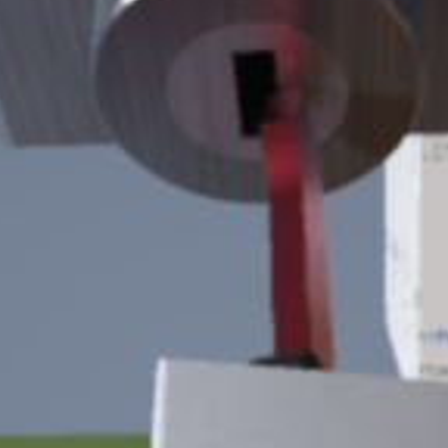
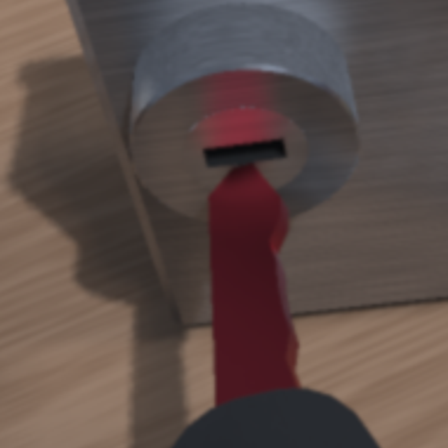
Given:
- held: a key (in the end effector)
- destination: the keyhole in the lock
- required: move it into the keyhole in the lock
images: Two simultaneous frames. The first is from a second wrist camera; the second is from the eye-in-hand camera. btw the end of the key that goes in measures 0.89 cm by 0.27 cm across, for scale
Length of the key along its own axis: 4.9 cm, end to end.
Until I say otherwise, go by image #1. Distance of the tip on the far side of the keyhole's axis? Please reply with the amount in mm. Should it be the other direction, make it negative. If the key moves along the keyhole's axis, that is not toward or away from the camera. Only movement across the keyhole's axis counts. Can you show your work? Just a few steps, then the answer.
Image #1: tip at [288, 103], keyhole at [257, 96]
Image #2: tip at [246, 172], keyhole at [244, 152]
Let g be the gap along the axis, d the offset away from image #1's camera, and s the offset to the right in image #1
s ≈ 2.5 mm
In image #1 it looks 0.5 mm out along the axis: 0.71 g + 0.7 d - 0.01 s = 0.5
In image #2 it looks 0.0 mm across the axis (right is positive): -1.0 d + 0.04 s = 0.0
Solving: g = 0.6 mm, d = 0.1 mm
So: 0.1

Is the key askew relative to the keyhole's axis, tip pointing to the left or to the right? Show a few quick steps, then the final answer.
Tip at [288, 103]
20 mm back along its center line: [300, 307]
If it were straight, that would be at [287, 308]
The difference has a component of 13.7 px to the right
At about 13.4 px/mm, that's 13.7 / 13.4 = 1.0 mm
Its back end leans asin(1.0 / 20) = 3° that way, so its tip points to the left
So: left

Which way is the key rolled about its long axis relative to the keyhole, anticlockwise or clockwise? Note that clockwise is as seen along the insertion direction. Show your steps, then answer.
Across its tip, its midline runs from [272, 107] to [304, 99]
Matched to the keyhole, that would run from [271, 105] to [305, 102]
So it's rolled about 13° anticlockwise
So: anticlockwise

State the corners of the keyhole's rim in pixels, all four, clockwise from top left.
[231, 50], [275, 49], [281, 137], [241, 138]

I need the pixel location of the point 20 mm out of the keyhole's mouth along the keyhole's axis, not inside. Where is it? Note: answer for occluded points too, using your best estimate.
[253, 299]

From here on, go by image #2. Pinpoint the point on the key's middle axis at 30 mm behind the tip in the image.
[266, 434]

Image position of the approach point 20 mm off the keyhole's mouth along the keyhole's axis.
[254, 305]

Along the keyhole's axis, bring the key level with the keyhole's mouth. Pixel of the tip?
[246, 167]

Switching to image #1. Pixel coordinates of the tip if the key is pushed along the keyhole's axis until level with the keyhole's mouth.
[288, 97]
